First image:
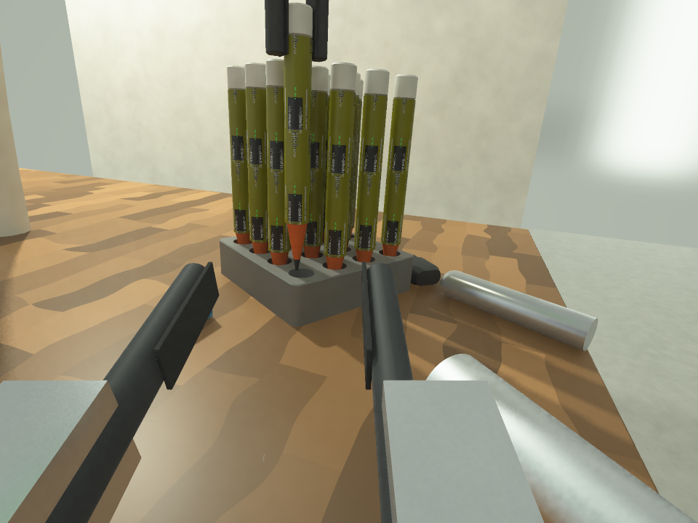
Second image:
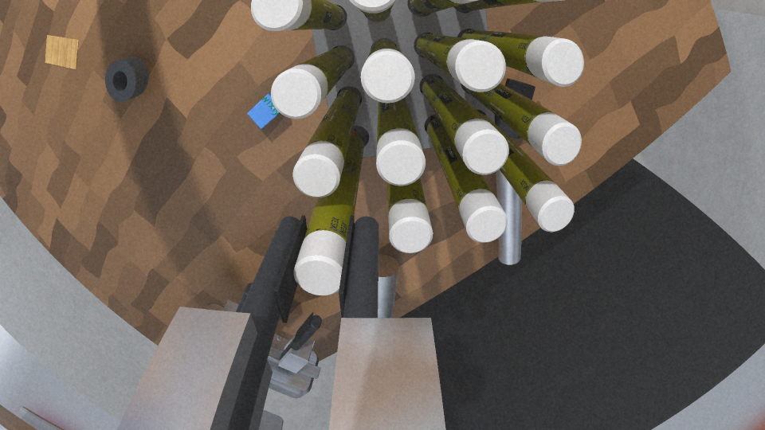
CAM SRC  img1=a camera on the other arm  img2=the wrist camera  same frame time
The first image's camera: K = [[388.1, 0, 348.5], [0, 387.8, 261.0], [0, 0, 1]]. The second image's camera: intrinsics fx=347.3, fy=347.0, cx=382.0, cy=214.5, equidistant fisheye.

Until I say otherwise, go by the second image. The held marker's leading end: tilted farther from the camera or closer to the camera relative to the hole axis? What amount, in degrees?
0°
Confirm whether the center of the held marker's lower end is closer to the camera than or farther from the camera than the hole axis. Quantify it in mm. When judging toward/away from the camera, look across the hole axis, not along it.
closer, 4.8 mm
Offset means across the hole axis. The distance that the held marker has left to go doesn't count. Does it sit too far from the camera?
No.
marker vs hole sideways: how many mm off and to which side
2.1 mm, left
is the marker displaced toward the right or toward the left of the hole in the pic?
toward the left
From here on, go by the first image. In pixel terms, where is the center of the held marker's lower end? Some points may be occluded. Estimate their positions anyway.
[296, 270]
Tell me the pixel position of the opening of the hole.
[301, 273]
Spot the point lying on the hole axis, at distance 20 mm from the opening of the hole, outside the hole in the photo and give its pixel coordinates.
[301, 243]
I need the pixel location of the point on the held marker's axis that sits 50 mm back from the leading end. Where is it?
[297, 193]
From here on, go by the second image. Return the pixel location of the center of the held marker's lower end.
[355, 130]
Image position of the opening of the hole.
[356, 137]
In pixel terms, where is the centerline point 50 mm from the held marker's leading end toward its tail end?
[348, 156]
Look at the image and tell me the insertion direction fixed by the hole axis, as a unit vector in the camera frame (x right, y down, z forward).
[0.00, -0.51, 0.86]
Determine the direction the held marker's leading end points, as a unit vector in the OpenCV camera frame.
[0.00, -0.50, 0.86]
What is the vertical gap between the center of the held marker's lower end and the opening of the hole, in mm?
0.2 mm
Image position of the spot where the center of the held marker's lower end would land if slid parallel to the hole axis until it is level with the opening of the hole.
[355, 130]
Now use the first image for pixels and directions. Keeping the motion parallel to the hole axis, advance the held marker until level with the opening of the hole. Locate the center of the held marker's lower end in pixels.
[296, 270]
